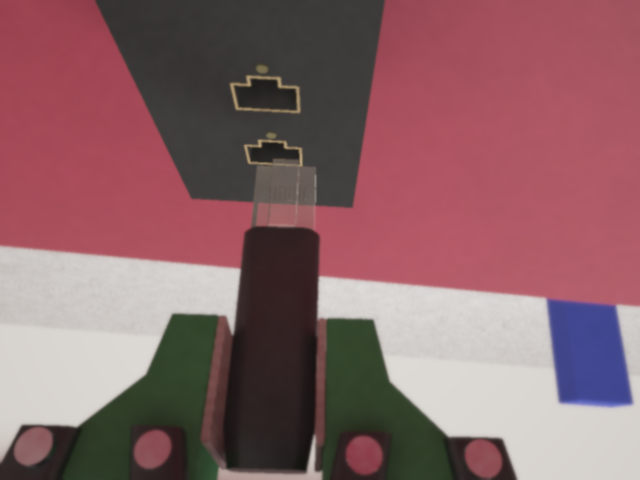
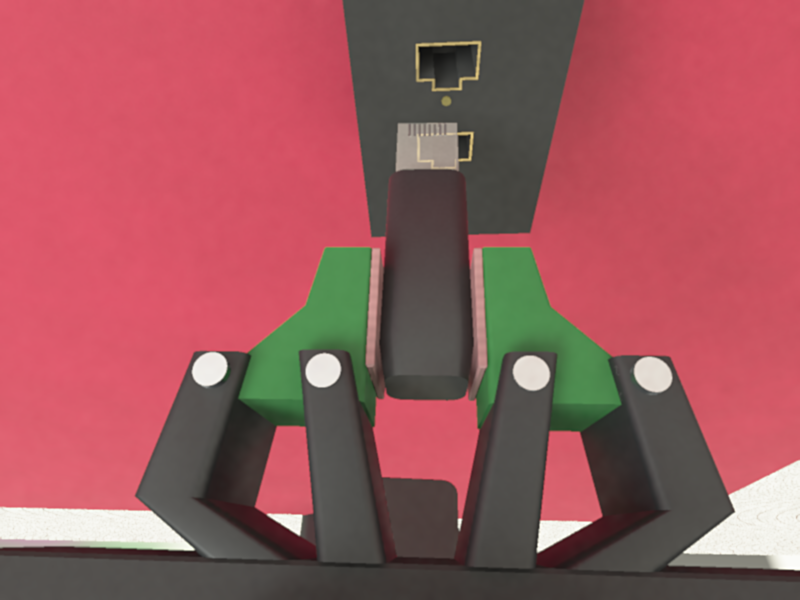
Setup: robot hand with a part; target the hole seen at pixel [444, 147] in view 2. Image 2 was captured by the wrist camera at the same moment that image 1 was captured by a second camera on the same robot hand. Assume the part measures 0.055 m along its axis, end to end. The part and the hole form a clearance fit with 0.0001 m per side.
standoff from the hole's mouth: 10.5 mm
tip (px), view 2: (427, 135)
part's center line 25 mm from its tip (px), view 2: (426, 230)
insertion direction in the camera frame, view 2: [0.00, -0.79, 0.61]
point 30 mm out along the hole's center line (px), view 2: (452, 240)
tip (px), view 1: (287, 175)
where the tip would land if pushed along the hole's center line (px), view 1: (291, 131)
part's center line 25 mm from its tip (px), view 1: (279, 289)
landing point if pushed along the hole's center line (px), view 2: (425, 106)
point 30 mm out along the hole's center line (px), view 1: (248, 242)
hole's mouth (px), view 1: (266, 98)

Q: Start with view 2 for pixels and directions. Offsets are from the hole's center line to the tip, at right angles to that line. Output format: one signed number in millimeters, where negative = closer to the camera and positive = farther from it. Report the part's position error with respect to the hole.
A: -10.9

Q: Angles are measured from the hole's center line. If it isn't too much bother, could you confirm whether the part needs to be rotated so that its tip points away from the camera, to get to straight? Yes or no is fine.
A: Yes

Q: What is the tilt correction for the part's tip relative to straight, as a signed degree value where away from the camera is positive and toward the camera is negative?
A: +5°

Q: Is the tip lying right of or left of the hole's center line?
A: left

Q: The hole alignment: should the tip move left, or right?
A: right

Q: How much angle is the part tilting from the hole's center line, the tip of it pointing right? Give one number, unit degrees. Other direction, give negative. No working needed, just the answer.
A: +2

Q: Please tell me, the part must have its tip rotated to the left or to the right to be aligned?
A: To the left.

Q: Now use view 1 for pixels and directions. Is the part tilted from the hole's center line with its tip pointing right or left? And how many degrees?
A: left, 1°
